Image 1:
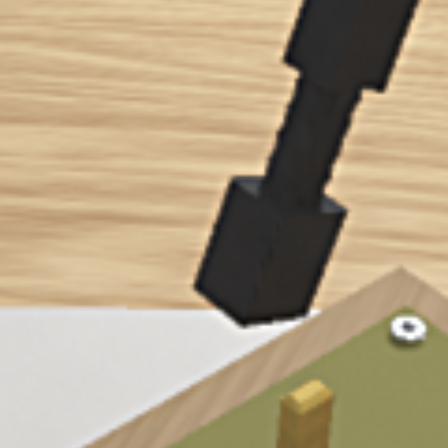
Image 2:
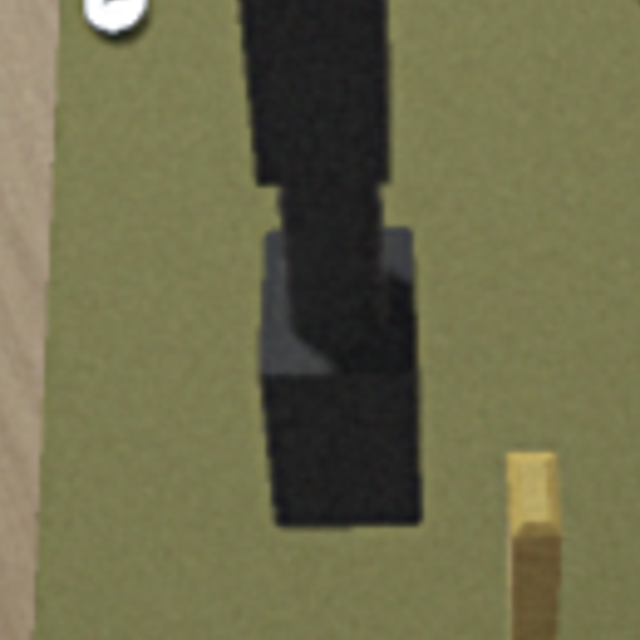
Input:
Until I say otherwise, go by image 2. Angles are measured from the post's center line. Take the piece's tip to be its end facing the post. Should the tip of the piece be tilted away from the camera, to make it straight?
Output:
Yes

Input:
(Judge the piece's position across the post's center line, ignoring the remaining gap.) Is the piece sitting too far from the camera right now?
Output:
Yes

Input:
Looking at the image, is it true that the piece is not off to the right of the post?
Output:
Yes

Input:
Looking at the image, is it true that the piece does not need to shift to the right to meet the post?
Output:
No
